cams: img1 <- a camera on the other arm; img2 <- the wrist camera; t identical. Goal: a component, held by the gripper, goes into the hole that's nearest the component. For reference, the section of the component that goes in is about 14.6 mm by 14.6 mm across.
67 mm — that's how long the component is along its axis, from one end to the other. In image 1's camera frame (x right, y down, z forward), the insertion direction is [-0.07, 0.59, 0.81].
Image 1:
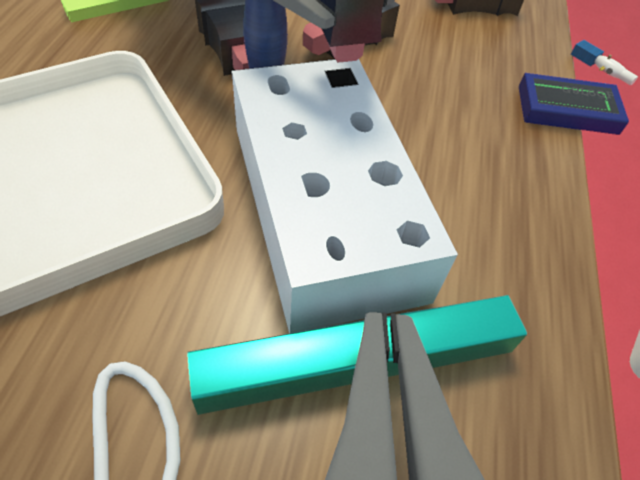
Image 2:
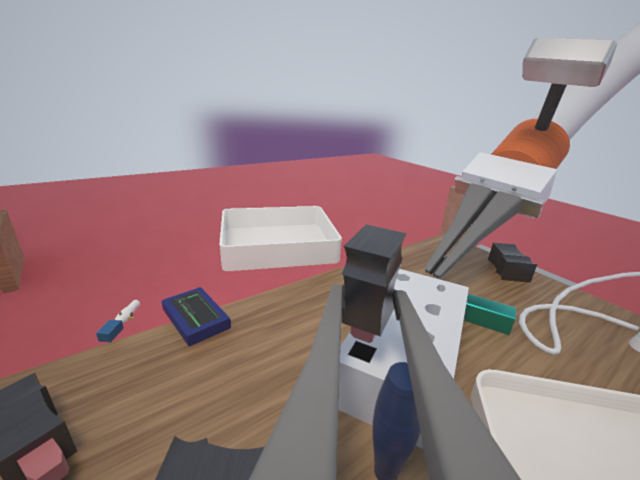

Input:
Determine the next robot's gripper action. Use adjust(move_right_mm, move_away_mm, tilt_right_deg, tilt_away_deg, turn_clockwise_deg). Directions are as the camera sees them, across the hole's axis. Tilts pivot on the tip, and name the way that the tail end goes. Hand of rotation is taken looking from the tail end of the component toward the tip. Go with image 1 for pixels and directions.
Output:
adjust(0.0, -0.1, 0, -1, 0)

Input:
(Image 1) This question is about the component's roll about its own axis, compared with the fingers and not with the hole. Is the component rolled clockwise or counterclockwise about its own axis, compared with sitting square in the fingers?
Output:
Clockwise

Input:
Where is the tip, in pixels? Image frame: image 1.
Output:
(343,55)

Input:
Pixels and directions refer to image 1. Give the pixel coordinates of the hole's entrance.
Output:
(341,77)

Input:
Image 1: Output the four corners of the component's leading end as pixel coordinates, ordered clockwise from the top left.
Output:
(331,50), (350,48), (356,60), (337,62)

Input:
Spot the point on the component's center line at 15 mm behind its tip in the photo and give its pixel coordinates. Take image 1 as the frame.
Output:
(347,29)

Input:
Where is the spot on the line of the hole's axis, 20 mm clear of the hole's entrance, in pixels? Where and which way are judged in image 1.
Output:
(345,44)

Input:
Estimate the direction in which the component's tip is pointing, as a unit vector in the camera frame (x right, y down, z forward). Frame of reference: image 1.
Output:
[-0.07, 0.59, 0.80]

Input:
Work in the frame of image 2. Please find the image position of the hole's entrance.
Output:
(362,351)

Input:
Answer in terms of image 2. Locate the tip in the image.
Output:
(364,335)

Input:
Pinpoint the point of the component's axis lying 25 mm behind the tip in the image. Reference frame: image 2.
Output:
(368,303)

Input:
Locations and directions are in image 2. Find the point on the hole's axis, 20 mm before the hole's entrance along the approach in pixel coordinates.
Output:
(365,327)

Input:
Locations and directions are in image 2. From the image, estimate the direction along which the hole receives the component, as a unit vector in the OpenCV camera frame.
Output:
[-0.05, 0.90, 0.42]

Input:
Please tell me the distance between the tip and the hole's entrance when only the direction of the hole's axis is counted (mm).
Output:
13.4

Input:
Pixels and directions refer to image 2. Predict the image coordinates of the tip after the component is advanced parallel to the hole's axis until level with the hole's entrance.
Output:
(362,351)

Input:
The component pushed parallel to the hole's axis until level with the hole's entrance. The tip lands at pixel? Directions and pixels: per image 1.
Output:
(341,77)
